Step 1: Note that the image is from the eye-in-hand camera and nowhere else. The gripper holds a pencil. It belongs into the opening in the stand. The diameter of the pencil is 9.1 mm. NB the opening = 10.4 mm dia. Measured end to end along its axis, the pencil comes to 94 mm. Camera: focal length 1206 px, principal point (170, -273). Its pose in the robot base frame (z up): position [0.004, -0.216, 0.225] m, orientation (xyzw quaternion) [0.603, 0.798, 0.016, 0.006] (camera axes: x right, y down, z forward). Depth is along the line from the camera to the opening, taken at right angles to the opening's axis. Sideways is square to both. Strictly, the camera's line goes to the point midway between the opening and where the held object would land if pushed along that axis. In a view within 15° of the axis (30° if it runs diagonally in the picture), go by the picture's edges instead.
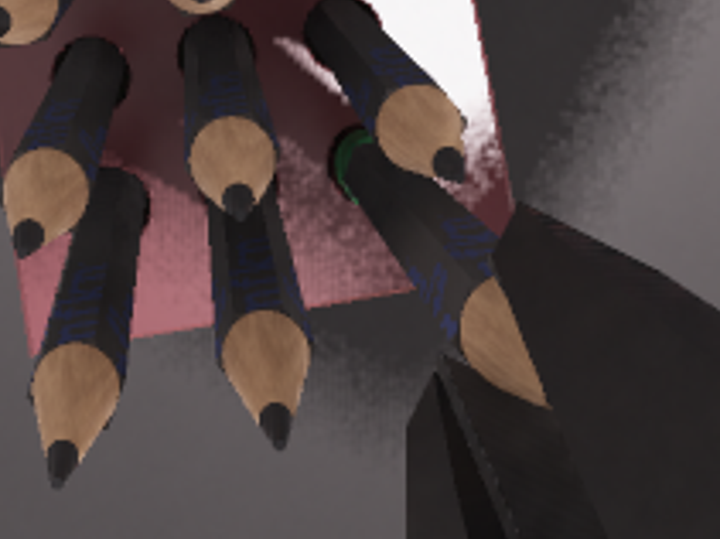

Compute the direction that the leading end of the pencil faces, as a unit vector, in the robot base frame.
[0.21, 0.10, -0.97]
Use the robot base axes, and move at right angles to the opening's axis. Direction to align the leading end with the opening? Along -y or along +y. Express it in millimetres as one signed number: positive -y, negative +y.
0
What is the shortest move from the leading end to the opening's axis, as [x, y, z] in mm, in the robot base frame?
[0.2, -0.1, 0.0]
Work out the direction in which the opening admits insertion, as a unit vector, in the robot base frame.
[0.11, 0.05, -0.99]
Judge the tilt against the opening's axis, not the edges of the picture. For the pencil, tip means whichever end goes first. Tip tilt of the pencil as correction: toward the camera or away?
As correction, the tip should be tilted 6° toward the camera.
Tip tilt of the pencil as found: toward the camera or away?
As found, the tip is tilted 6° away from the camera.
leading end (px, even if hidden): (368, 163)
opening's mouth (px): (366, 163)
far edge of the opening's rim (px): (386, 198)
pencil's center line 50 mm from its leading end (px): (440, 246)
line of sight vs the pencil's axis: 11 degrees
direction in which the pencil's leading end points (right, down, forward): [0.02, 0.20, 0.98]
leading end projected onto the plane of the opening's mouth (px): (367, 161)
